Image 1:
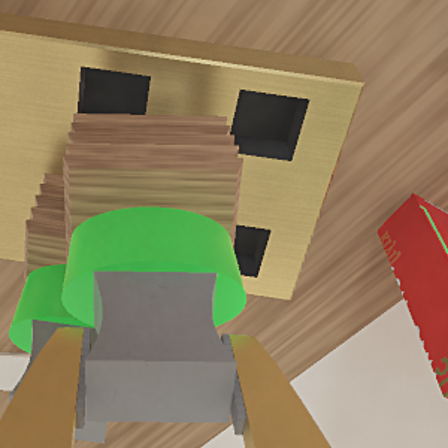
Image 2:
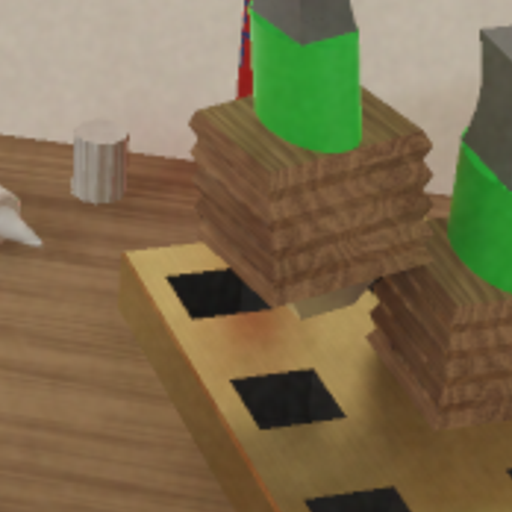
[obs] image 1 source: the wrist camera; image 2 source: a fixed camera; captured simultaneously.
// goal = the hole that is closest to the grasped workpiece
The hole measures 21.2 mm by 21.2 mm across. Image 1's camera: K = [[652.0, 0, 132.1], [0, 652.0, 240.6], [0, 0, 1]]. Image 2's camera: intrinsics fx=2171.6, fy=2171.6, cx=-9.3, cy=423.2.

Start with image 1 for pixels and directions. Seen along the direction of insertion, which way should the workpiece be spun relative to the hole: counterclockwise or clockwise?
It should be spun clockwise.

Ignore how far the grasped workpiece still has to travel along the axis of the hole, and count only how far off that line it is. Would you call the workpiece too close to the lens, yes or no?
No

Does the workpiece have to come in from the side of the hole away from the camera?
Yes

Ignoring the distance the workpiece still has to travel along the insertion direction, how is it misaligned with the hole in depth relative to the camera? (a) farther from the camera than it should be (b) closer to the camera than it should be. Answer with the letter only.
a

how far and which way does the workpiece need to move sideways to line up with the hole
13.6 mm left

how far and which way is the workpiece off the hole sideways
13.6 mm right

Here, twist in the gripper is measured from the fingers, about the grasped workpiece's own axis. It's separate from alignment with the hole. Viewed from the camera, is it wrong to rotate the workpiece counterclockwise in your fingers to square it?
Yes

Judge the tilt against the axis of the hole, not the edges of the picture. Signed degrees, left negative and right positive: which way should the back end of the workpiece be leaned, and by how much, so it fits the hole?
-4°

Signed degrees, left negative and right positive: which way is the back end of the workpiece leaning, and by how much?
+4°

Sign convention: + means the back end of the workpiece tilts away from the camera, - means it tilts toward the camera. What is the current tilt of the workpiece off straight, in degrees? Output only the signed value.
-7
